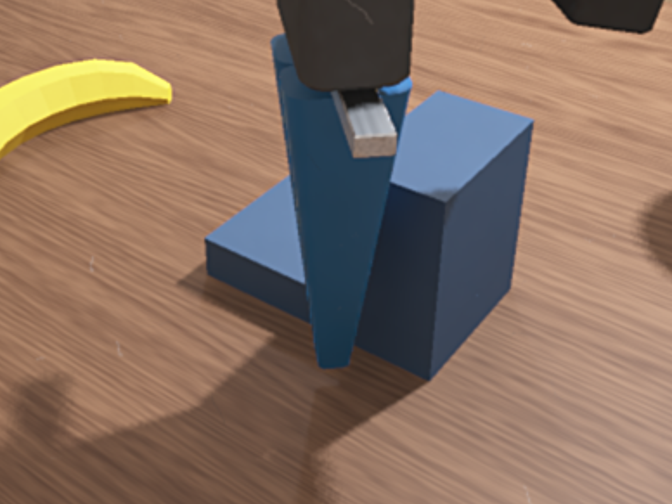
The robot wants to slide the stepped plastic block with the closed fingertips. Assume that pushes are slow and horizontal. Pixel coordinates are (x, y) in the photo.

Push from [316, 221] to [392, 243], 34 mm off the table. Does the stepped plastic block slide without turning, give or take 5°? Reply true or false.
false
